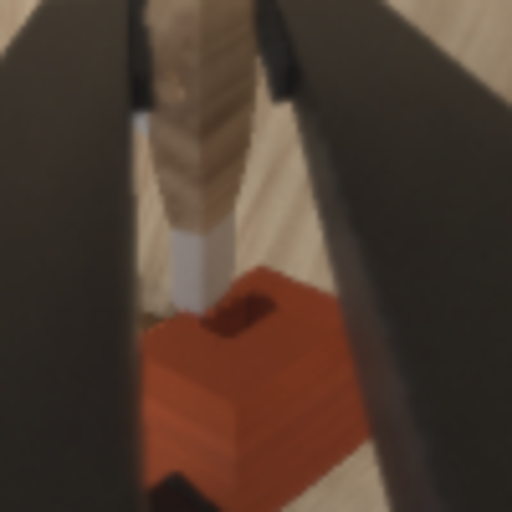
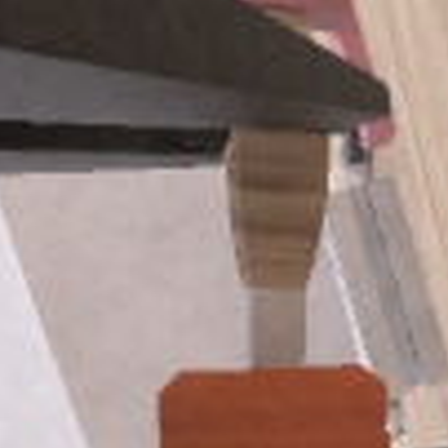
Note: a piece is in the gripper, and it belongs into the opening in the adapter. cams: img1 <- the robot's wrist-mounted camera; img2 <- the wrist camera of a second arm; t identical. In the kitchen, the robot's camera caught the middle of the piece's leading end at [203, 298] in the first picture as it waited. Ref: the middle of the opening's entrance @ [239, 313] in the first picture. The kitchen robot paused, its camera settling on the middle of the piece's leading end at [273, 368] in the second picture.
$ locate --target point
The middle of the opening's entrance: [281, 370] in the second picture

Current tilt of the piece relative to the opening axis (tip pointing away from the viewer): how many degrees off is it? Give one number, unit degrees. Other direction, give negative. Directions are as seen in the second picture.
-2
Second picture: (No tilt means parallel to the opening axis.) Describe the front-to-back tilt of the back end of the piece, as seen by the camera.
Leaning away from the camera
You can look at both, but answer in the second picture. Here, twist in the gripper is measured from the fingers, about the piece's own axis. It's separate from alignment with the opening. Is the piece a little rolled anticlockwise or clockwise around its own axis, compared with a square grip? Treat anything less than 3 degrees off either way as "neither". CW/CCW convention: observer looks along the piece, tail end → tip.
Clockwise
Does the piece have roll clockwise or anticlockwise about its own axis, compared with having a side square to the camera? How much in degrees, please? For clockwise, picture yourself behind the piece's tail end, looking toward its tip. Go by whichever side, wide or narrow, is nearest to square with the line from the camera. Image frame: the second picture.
Unclear from this view: somewhere between 4 degrees clockwise and 32 degrees anticlockwise. A closer look or another angle would help.
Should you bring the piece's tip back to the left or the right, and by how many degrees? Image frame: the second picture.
The right, 4°
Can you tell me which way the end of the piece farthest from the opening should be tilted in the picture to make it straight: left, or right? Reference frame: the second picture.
Left
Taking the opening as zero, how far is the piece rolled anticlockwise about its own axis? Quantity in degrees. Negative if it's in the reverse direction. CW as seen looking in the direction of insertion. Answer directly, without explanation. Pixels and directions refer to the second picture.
15
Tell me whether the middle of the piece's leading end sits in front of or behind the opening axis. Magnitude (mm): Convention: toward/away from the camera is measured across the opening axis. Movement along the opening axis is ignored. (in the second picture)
4.1 mm behind
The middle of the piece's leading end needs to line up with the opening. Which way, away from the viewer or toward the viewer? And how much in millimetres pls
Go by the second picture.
4.1 mm toward
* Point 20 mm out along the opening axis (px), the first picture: [238, 149]
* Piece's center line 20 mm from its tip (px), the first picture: [203, 129]
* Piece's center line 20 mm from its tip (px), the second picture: [277, 209]
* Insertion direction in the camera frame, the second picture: [0.03, 0.91, -0.40]
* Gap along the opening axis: 0.4 mm
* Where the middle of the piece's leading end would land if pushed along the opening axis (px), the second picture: [273, 371]
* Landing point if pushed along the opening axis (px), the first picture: [203, 301]
